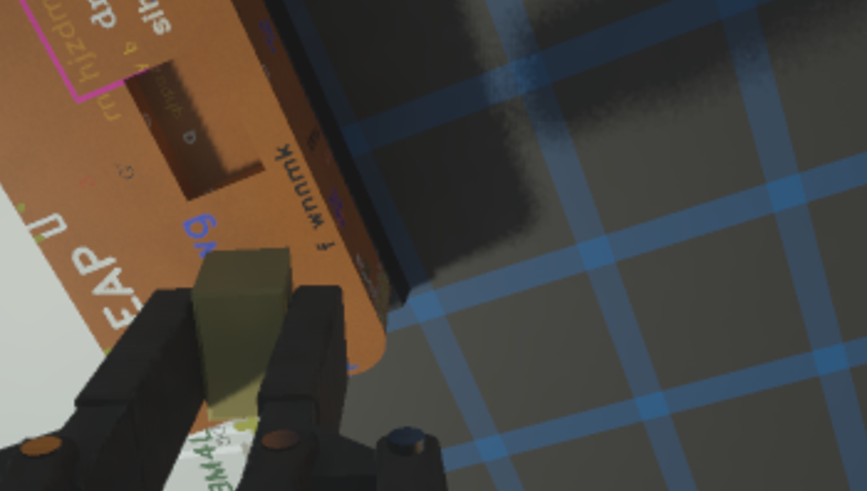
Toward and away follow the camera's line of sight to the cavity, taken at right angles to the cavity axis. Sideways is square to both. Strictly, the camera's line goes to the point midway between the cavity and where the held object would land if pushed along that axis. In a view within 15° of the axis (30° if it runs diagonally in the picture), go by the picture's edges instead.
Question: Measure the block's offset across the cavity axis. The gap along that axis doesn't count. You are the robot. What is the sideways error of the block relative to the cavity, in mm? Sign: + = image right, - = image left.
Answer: +27.0 mm
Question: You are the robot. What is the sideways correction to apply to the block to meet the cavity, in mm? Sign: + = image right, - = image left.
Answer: -27.0 mm
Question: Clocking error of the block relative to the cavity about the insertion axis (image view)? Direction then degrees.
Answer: CW 20 deg
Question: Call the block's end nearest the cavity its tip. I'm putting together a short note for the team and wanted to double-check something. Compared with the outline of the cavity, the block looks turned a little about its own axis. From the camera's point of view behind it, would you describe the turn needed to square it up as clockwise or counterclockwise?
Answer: Counterclockwise
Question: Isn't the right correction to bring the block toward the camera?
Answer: Yes
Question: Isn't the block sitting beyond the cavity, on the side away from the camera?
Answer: Yes
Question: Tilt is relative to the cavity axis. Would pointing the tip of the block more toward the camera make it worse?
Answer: No
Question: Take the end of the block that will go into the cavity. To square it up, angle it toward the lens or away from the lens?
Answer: Toward the lens
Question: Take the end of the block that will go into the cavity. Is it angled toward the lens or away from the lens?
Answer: Away from the lens
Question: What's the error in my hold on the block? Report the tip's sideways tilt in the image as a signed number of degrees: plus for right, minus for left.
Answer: -3°
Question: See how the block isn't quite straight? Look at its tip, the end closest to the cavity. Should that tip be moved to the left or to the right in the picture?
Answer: Right
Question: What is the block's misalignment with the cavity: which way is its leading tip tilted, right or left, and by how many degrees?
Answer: Left, 3 degrees
